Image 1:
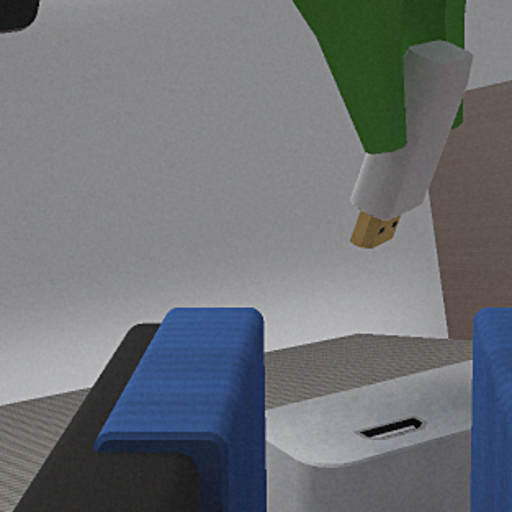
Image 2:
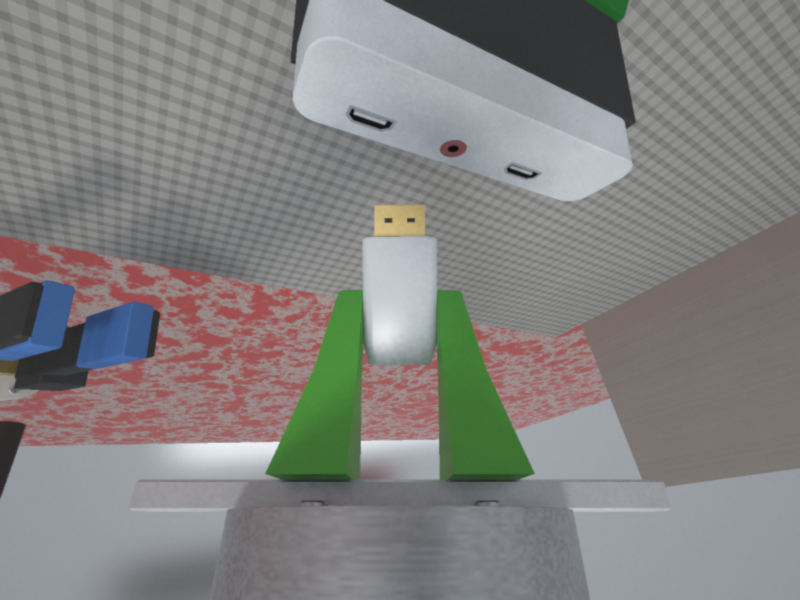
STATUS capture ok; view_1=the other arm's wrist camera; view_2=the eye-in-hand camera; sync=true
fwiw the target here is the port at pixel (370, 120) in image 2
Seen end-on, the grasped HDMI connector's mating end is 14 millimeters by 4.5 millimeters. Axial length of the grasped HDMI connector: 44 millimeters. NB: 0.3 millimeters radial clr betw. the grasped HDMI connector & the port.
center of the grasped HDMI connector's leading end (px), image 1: (373, 239)
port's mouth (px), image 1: (393, 428)
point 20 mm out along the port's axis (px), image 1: (396, 340)
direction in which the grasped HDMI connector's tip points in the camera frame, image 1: [-0.31, 0.86, 0.40]
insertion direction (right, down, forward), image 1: [-0.02, 0.96, 0.27]
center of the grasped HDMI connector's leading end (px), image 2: (399, 205)
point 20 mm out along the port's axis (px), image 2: (368, 172)
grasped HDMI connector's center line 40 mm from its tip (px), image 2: (400, 347)
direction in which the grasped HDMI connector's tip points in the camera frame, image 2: [0.00, -1.00, -0.06]
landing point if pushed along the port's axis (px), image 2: (399, 94)
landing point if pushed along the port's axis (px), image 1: (369, 403)

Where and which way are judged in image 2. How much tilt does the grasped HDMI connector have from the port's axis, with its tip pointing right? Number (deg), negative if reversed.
-1

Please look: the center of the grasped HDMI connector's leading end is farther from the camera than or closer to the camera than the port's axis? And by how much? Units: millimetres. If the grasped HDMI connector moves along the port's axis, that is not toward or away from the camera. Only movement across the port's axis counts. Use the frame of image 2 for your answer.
closer, 12 mm

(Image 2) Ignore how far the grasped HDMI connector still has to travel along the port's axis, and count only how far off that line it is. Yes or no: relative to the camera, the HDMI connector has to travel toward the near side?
No

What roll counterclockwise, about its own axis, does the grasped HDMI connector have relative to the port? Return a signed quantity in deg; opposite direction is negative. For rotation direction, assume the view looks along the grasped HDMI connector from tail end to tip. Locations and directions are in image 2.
27

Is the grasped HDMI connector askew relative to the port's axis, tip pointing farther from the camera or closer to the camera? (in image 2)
closer

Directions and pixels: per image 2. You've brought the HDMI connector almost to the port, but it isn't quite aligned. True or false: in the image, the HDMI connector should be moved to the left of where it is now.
True

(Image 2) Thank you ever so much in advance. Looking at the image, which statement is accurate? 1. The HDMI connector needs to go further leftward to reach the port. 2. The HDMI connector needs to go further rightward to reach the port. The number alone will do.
1
